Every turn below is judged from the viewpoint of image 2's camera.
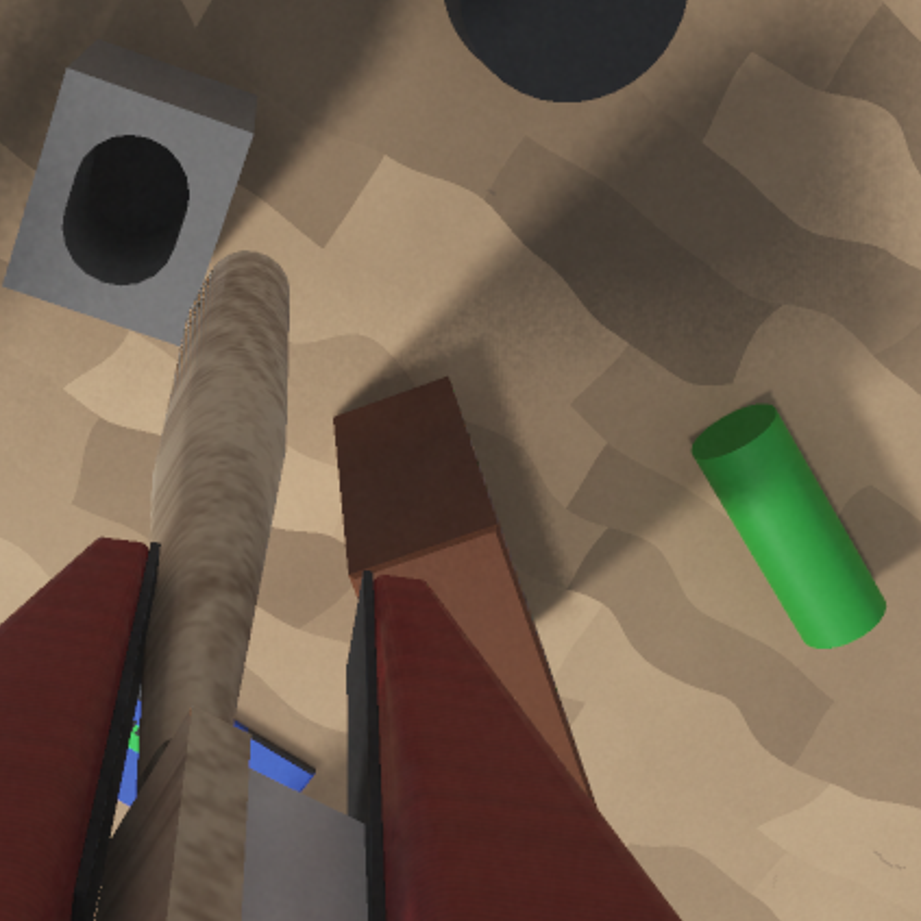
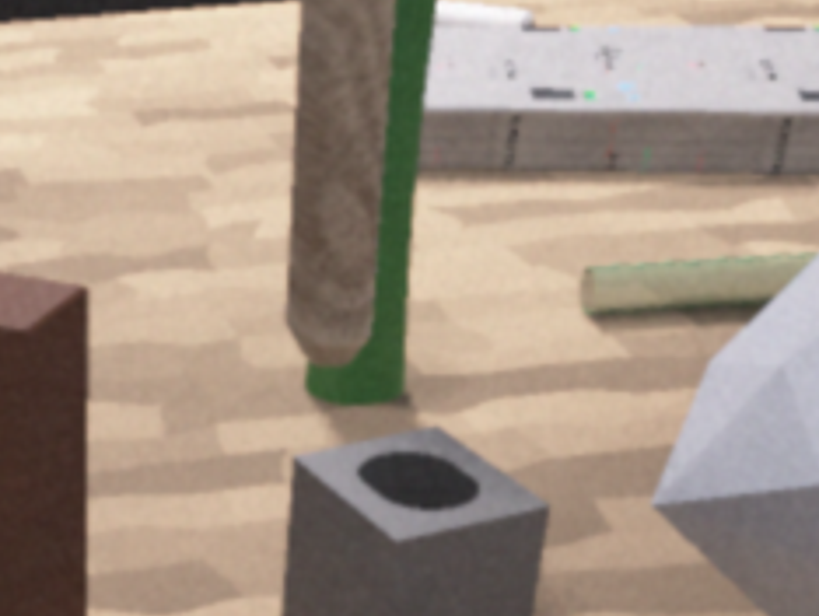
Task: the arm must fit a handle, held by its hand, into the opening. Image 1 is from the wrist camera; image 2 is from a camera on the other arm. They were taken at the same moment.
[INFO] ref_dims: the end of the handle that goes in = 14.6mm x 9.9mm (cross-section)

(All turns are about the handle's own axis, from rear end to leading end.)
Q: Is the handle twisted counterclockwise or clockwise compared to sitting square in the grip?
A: Clockwise

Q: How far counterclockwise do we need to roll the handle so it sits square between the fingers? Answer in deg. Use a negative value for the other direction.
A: 21.4

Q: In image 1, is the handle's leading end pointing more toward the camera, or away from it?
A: Away
